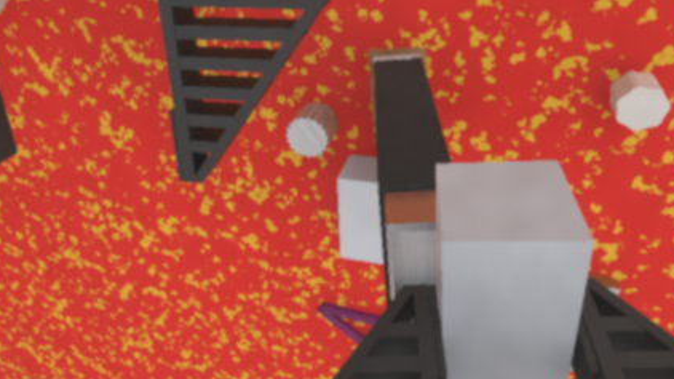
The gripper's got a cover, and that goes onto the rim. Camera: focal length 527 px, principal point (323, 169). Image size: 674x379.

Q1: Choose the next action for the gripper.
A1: Swing the cover's back end 4 degrees right, pivoting on its leading end. Shift the cover 16.2 mm left and 17.5 mm farther from the camera. Then slide it straight on.
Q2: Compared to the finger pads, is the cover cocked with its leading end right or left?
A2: Right
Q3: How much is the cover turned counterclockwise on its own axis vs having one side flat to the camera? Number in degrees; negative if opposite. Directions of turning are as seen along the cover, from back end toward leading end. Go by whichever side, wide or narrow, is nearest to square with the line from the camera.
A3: -10
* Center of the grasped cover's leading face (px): (489, 255)
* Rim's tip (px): (424, 290)
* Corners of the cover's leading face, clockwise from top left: (435, 163), (557, 159), (534, 333), (437, 330)
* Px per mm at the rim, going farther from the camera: 3.0
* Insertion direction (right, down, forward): [0.07, -0.49, 0.87]
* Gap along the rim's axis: 11.8 mm
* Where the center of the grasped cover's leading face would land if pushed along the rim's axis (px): (479, 223)
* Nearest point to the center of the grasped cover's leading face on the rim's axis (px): (428, 324)
